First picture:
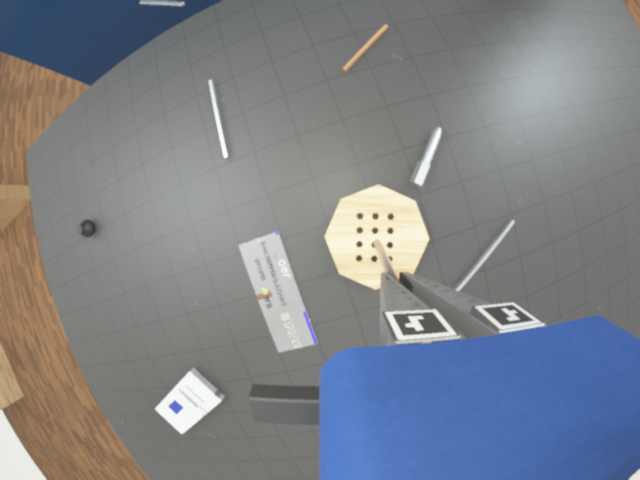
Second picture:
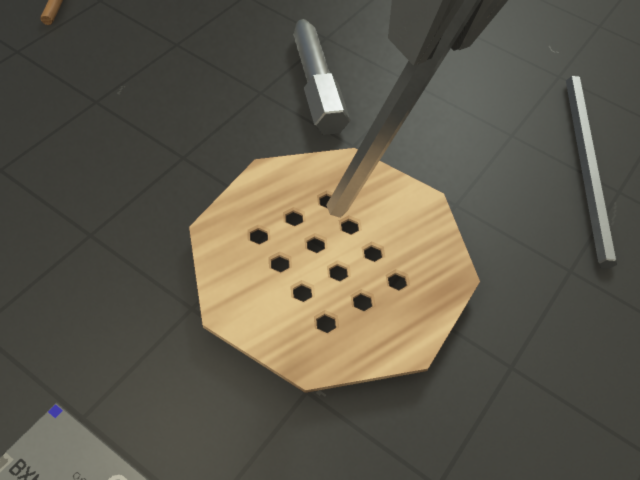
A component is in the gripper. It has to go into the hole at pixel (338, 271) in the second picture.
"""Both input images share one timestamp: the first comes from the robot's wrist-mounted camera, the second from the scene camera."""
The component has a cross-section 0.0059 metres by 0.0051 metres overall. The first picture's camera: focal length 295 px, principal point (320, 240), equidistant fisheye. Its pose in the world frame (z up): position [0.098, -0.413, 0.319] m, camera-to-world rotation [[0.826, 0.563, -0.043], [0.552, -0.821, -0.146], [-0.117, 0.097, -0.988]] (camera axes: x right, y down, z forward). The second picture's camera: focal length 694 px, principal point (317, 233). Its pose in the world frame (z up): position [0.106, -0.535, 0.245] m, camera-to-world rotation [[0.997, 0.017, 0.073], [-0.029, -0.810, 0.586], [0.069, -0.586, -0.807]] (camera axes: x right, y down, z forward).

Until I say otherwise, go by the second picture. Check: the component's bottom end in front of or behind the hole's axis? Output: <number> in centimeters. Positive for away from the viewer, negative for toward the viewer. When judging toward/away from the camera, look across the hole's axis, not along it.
0.3
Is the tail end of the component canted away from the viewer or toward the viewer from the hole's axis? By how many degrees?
6 deg toward
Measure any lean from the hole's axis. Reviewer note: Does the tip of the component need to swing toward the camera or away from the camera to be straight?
The tip needs to swing 6° toward the camera.
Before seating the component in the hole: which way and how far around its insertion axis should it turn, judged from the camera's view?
clockwise 16°
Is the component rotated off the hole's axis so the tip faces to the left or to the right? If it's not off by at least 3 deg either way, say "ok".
left
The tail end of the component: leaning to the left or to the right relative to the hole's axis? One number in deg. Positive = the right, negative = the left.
12
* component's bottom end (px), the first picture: (377, 242)
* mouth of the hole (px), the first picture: (374, 244)
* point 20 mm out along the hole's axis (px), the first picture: (376, 247)
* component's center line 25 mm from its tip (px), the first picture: (382, 254)
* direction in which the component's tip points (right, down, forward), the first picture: [0.03, -0.32, 0.95]
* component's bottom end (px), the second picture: (336, 208)
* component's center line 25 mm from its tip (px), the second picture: (367, 157)
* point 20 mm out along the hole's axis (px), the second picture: (345, 230)
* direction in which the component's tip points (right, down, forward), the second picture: [-0.26, 0.45, 0.85]
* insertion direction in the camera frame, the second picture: [-0.07, 0.59, 0.81]
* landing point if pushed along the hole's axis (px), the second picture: (328, 259)
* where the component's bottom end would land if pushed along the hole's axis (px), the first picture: (374, 239)
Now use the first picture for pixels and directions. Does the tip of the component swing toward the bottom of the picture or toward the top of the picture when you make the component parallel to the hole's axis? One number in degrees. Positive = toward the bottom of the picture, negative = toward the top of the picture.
13
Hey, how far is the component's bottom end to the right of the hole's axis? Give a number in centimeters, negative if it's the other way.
0.0
